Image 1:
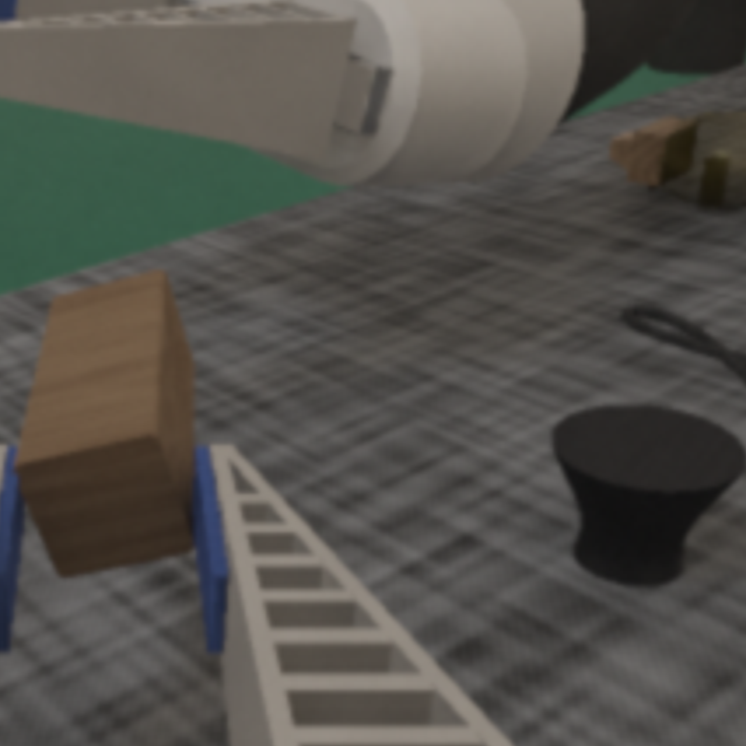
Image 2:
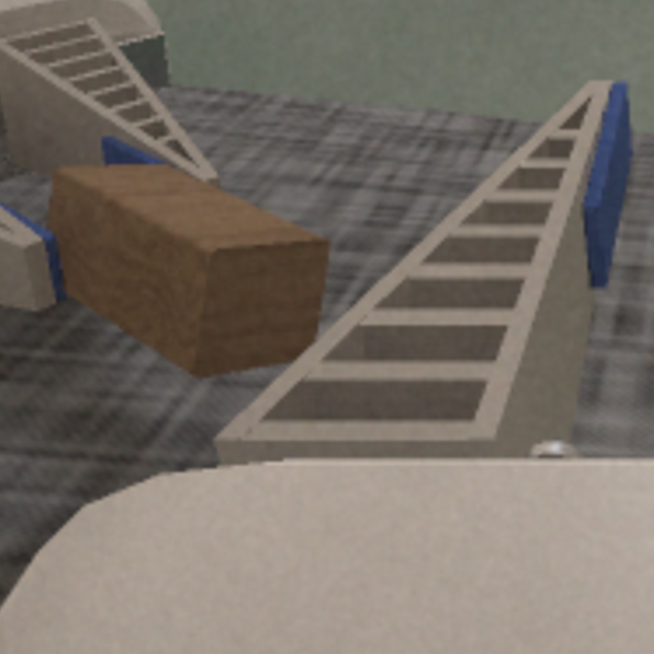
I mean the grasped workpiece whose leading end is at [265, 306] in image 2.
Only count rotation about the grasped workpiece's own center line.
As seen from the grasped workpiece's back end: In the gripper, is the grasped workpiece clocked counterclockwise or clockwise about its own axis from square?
counterclockwise
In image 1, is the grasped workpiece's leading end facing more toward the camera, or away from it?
away
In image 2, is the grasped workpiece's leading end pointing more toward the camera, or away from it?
toward
